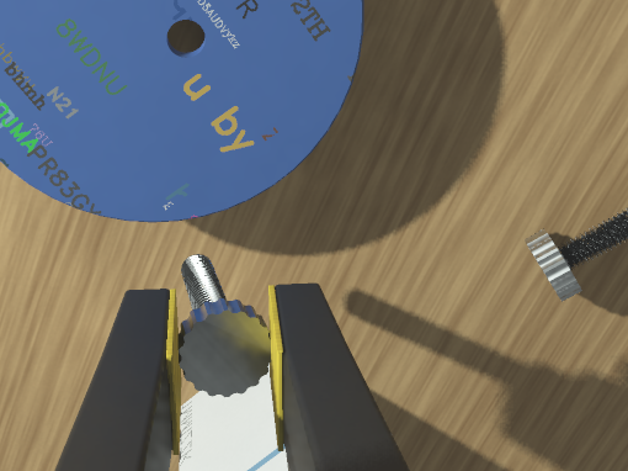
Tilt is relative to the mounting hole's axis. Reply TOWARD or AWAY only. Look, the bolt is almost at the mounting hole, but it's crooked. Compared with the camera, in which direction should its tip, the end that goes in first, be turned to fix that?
TOWARD
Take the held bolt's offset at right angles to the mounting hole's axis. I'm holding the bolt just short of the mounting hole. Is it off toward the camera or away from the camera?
It's off away from the camera.
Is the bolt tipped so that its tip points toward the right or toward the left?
Its tip points toward the left.
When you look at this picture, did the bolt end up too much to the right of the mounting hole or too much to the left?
right
